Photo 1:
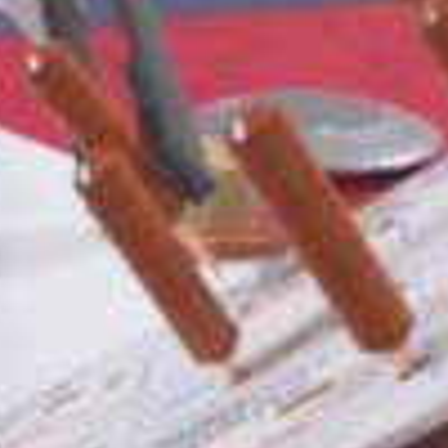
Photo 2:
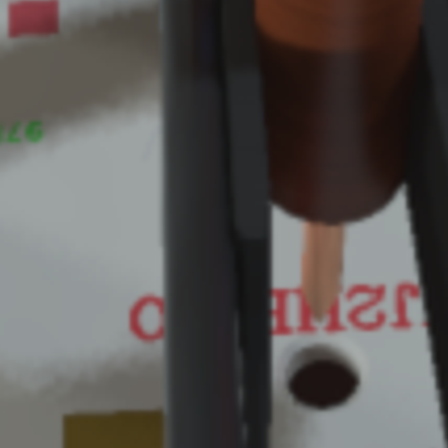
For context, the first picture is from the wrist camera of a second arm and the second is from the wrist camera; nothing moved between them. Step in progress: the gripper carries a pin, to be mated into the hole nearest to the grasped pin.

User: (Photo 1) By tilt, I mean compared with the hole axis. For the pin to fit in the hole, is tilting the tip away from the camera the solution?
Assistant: No

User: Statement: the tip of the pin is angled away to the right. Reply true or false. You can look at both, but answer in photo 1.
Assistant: true
